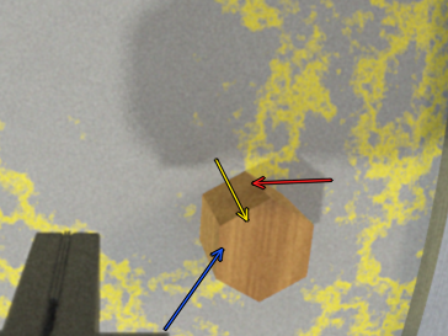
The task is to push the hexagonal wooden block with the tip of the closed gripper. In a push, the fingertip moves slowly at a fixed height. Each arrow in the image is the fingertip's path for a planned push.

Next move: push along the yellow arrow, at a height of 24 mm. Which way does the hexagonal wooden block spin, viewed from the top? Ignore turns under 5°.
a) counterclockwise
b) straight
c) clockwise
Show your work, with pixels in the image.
The push goes from (216, 159) to (246, 219).
In the image, it goes mostly down.
The center of mass is at (252, 233). Projected to the push's height, it's at (255, 238).
The push's line passes through the center of mass.
Pushing down, through the center of mass, slides it with almost no turn.
Answer: b
